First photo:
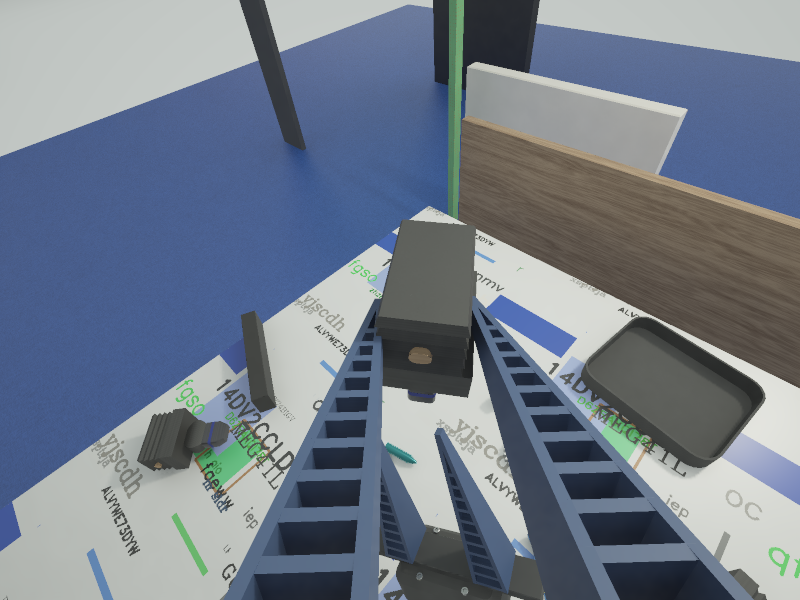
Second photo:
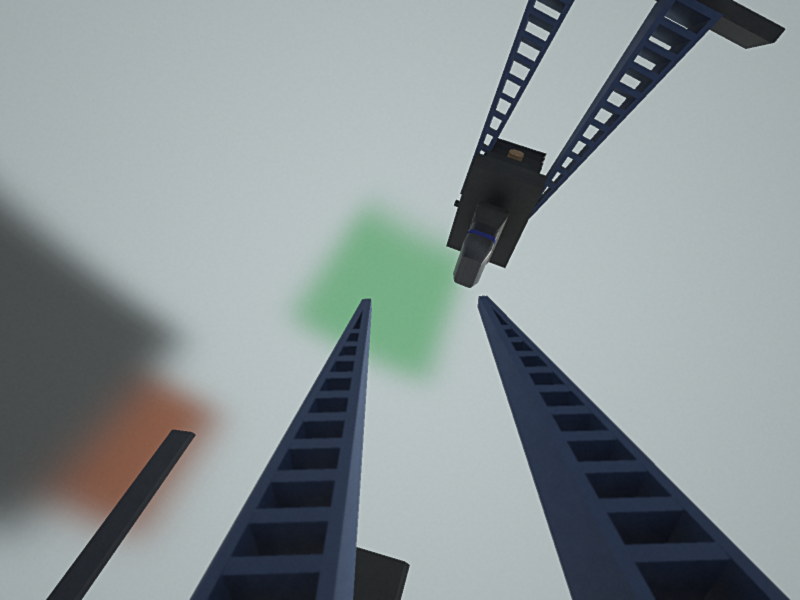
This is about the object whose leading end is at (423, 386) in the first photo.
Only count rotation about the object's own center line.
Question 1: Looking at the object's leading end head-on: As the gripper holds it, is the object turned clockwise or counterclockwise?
Counterclockwise
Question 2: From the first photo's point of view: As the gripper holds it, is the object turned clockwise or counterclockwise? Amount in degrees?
11° clockwise
